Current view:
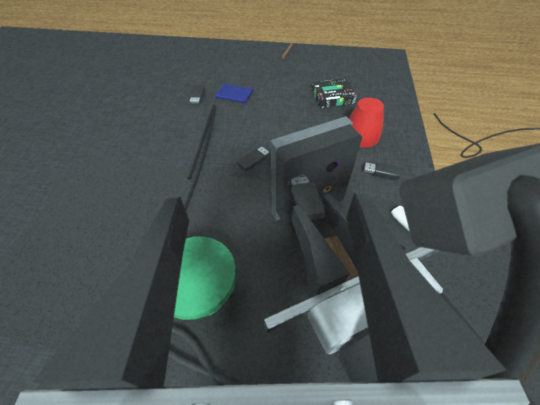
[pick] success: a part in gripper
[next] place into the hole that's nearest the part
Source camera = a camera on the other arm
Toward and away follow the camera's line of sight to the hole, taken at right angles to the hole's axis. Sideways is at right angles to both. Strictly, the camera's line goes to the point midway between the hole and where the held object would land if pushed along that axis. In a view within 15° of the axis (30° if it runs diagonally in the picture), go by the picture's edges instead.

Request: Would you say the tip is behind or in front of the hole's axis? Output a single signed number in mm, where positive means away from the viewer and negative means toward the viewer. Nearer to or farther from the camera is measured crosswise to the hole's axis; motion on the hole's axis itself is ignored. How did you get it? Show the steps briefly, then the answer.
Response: Tip at [299, 179], hole at [297, 179]
Gap along the axis ≈ 3.7 mm
Pushed straight in, it lands at [297, 176]
Its miss has a component of 2.6 px toward the viewer
Scale that way ≈ 0.68 px/mm
Offset = 2.6 / 0.68 = 3.8 mm
Final answer: -3.8
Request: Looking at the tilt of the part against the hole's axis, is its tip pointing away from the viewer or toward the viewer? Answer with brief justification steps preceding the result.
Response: Tip at [299, 179]
30 mm back along its center line: [309, 205]
If it were straight, that would be at [317, 205]
The difference has a component of 3.3 px toward the viewer
At about 0.63 px/mm, that's 3.3 / 0.63 = 5.2 mm
Its rear end leans asin(5.2 / 30) = 10° that way, so its tip points away from the viewer
Final answer: Away
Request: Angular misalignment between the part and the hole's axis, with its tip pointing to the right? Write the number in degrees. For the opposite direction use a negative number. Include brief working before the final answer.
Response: Tip at [299, 179]
30 mm back along its center line: [309, 205]
If it were straight, that would be at [317, 205]
The difference has a component of 6.2 px to the left
At about 1.31 px/mm, that's 6.2 / 1.31 = 4.7 mm
Its rear end leans asin(4.7 / 30) = 9° that way, so its tip points to the right
Final answer: 9
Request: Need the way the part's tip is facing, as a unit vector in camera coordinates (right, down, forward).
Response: [-0.20, -0.72, 0.66]
